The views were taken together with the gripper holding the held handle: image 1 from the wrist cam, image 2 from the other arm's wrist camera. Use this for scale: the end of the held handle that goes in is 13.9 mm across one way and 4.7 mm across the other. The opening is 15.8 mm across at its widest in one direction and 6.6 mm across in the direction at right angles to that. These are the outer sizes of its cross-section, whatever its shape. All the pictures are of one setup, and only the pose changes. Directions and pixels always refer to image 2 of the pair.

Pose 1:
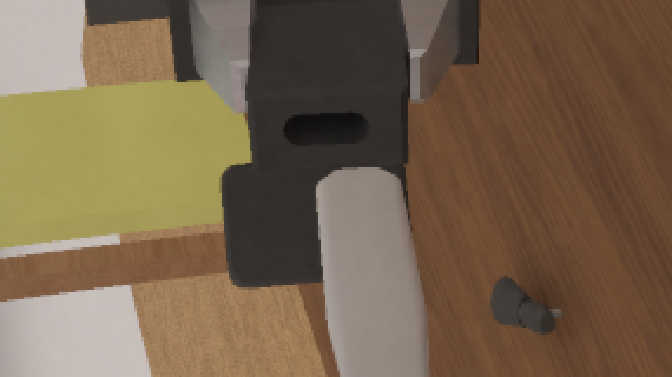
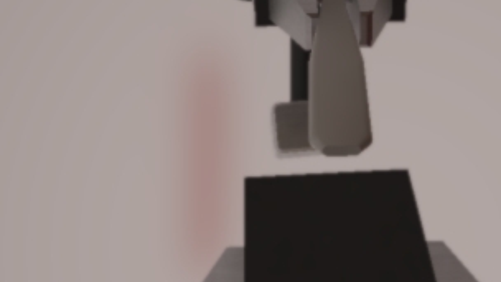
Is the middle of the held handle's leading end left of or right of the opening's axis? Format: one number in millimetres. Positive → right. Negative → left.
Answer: 4.9
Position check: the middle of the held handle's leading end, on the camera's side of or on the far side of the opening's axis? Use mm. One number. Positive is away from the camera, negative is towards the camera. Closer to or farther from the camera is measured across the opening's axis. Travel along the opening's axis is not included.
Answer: 4.8
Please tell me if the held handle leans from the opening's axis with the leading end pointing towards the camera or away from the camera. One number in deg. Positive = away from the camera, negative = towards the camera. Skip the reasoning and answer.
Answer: 0
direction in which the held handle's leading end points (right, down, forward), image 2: [0.06, 0.67, -0.74]
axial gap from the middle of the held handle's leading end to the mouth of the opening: 23.9 mm

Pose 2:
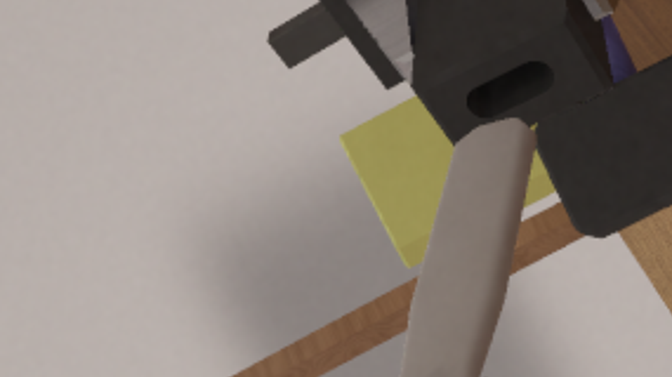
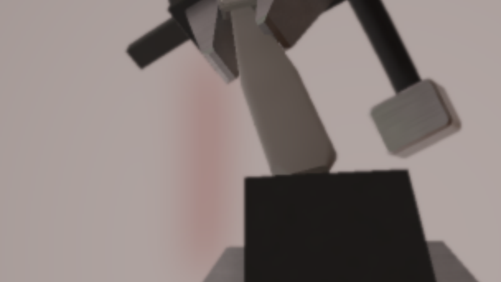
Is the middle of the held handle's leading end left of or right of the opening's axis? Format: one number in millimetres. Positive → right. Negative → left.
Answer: -2.3
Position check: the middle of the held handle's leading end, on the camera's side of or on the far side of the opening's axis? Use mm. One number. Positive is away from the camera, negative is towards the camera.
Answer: -0.2
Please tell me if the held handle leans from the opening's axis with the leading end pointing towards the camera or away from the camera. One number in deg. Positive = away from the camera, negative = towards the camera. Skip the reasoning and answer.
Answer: 1
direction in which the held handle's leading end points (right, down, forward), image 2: [0.30, 0.65, -0.70]
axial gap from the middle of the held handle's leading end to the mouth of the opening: 10.1 mm

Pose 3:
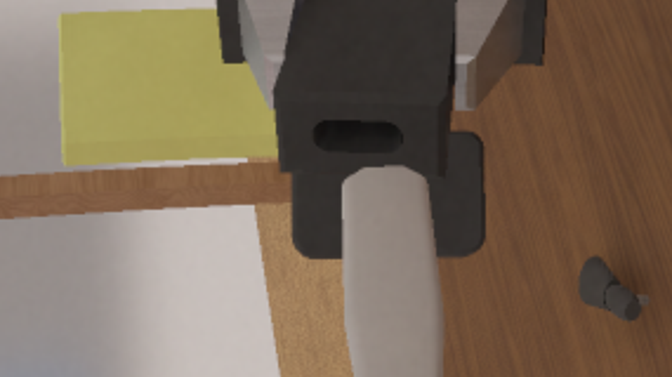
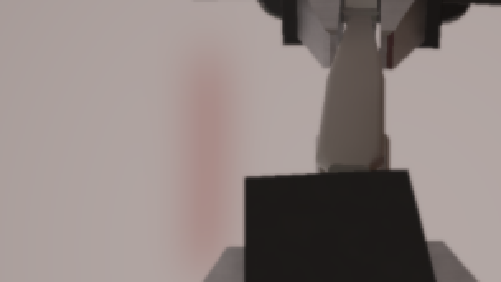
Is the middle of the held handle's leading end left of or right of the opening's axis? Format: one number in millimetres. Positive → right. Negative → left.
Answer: 5.6
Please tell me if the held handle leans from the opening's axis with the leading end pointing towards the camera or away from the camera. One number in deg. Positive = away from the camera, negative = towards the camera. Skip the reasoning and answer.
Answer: -4
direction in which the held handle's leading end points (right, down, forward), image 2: [-0.02, 0.62, -0.78]
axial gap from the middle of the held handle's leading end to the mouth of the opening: 10.2 mm

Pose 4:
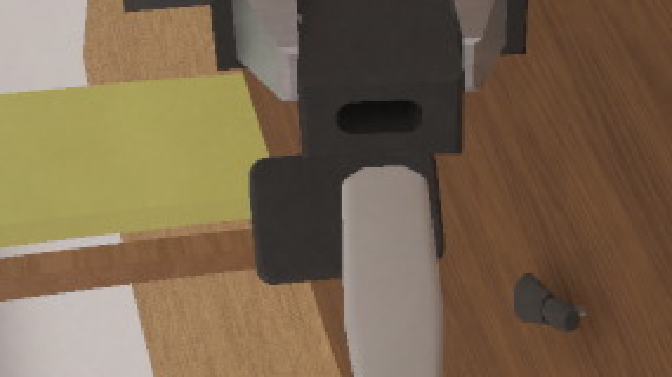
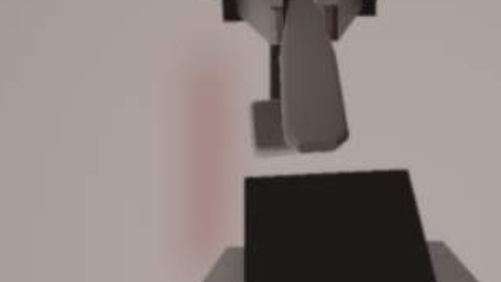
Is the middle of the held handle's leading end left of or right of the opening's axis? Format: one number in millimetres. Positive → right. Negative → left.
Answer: 0.0
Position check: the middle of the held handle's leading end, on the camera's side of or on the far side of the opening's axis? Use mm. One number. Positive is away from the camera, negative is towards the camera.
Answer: 0.0
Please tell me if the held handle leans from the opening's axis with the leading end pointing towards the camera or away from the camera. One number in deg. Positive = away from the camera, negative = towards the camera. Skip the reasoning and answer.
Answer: 0
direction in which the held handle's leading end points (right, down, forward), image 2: [0.12, 0.67, -0.74]
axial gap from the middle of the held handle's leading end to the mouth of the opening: 19.6 mm

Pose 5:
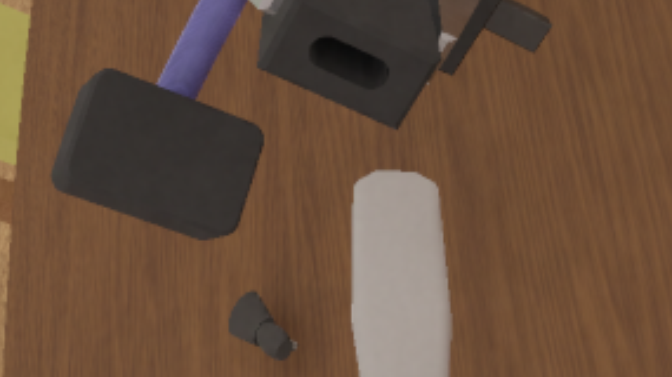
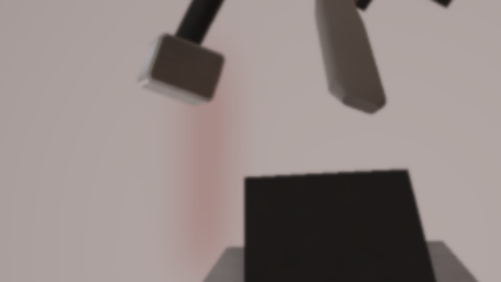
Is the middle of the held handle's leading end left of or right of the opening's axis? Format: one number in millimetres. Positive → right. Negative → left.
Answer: 10.1
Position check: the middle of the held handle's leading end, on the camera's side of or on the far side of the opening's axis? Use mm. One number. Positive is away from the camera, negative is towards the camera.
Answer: -2.3
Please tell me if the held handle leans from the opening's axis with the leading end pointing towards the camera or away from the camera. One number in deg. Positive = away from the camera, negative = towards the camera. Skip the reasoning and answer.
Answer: 2
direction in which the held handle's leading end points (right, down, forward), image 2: [0.14, 0.68, -0.71]
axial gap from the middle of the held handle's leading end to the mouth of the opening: 29.4 mm

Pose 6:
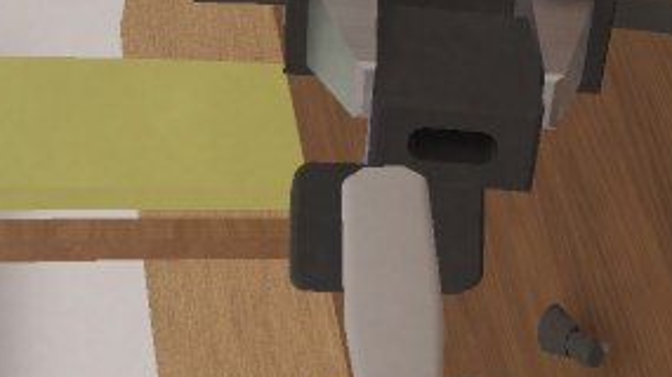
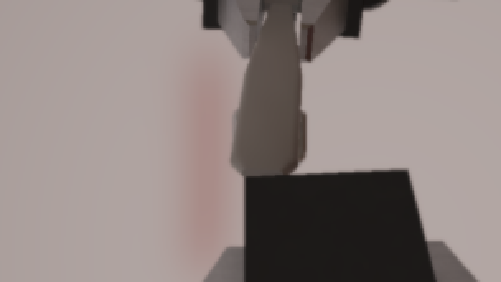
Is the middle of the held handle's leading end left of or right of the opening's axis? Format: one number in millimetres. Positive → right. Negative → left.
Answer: -11.4
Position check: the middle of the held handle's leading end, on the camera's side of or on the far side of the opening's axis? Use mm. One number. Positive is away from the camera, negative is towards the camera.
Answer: -0.1
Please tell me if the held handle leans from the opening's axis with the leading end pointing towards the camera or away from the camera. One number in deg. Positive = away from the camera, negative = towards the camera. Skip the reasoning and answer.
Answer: 0
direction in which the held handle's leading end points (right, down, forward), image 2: [0.04, 0.67, -0.74]
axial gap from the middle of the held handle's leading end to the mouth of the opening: 11.2 mm
